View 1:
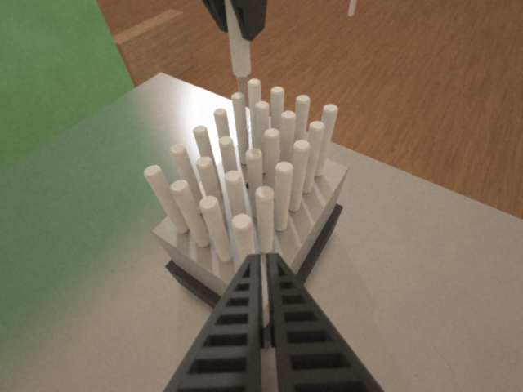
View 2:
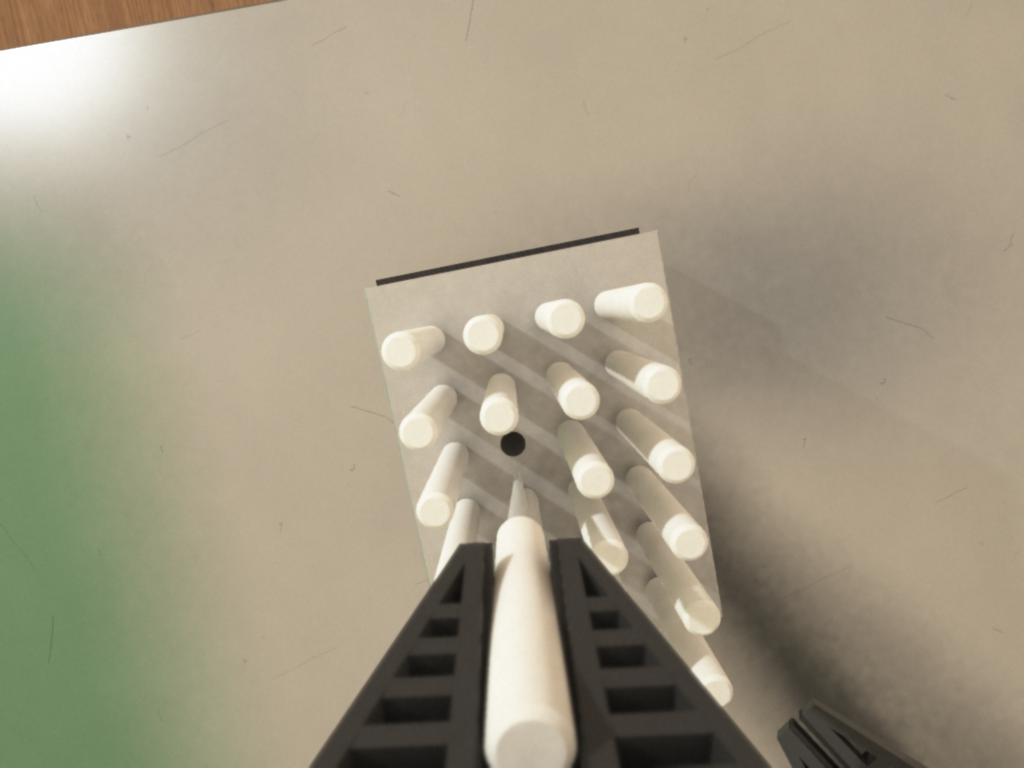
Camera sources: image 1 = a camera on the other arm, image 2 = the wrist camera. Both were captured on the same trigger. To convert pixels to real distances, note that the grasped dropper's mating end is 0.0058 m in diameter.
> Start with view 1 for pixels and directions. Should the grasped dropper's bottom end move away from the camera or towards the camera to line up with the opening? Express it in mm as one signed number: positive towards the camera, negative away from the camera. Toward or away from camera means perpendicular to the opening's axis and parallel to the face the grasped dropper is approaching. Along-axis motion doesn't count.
-0.4
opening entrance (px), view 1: (250, 185)
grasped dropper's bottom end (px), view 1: (248, 147)
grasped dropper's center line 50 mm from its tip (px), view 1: (242, 73)
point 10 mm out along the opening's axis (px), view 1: (249, 177)
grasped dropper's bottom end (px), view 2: (517, 473)
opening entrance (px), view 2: (513, 444)
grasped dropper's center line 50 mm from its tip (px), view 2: (520, 537)
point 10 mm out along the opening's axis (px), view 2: (513, 450)
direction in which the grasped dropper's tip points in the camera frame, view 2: [0.01, -0.11, 0.99]
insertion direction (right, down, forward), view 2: [0.00, -0.11, 0.99]
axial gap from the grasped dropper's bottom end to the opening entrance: 40.6 mm
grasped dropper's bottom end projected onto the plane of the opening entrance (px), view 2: (515, 442)
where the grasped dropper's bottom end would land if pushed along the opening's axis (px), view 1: (251, 185)
